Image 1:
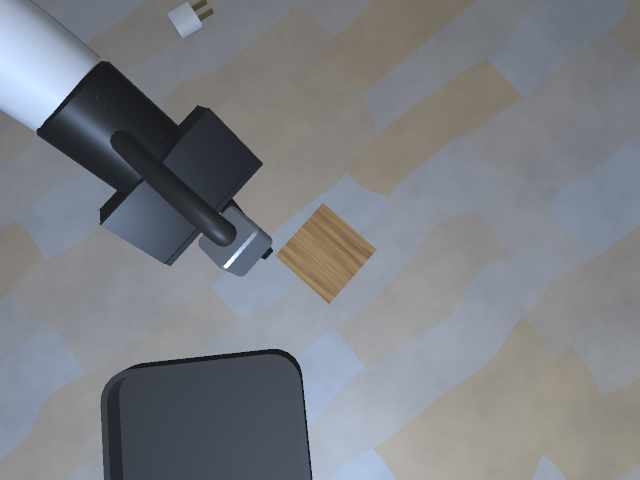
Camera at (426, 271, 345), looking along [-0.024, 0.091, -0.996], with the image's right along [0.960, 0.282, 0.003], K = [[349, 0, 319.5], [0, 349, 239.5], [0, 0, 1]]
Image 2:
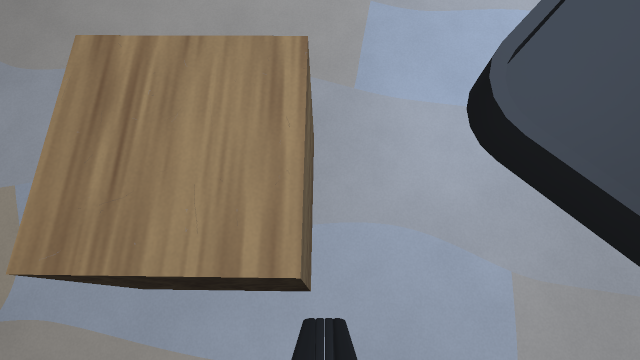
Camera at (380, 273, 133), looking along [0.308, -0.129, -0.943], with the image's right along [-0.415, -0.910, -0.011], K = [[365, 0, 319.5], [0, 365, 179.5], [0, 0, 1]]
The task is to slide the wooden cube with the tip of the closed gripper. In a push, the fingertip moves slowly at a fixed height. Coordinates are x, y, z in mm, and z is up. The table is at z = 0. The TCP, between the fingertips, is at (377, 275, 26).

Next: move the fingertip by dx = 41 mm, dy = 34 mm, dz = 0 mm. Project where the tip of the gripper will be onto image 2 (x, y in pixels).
(163, 239)

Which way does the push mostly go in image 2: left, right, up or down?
left

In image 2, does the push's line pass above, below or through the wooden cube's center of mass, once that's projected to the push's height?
Below it

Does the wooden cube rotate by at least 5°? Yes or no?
Yes

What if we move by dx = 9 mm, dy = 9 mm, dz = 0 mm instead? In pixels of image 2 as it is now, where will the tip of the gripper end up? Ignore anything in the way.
(282, 303)

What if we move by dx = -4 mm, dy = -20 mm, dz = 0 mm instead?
(395, 302)

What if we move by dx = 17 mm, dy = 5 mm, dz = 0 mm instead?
(282, 271)

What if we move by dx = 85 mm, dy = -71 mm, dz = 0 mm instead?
(401, 13)

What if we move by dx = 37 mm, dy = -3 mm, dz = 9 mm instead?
(279, 193)
